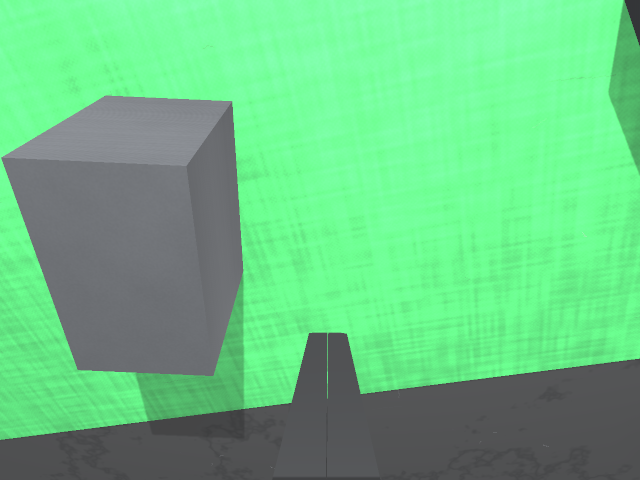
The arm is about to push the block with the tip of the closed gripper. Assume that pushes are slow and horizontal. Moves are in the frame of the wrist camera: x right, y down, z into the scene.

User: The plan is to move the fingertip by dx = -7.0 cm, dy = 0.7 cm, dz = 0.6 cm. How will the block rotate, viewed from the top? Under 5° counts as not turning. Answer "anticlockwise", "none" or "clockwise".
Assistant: clockwise

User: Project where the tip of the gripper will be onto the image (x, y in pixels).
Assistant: (124, 357)

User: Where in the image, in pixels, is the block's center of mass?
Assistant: (157, 231)

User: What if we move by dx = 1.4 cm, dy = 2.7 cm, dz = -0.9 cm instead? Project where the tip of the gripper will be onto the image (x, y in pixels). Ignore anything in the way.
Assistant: (373, 434)

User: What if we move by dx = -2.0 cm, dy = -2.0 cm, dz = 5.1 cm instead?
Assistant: (280, 270)

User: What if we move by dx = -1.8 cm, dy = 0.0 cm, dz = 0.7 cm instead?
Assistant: (274, 336)

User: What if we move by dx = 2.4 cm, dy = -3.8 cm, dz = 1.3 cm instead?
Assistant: (394, 227)

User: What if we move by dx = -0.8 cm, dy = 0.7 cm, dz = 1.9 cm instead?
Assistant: (305, 350)

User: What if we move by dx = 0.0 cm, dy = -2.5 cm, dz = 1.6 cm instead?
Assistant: (327, 265)
